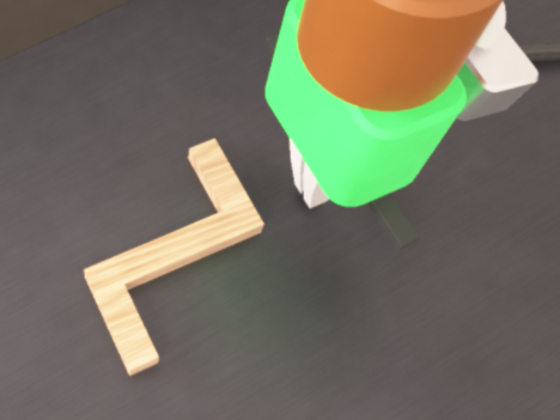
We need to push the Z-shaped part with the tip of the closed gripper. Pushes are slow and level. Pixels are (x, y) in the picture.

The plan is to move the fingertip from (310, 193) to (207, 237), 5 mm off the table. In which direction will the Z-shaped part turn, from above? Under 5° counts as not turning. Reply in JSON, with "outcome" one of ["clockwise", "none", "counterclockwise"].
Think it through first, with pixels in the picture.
In the picture, it goes mostly left.
The center of mass is at (174, 250).
The push's line passes through the center of mass.
Pushing left, through the center of mass, slides it with almost no turn.
Answer: {"outcome": "none"}
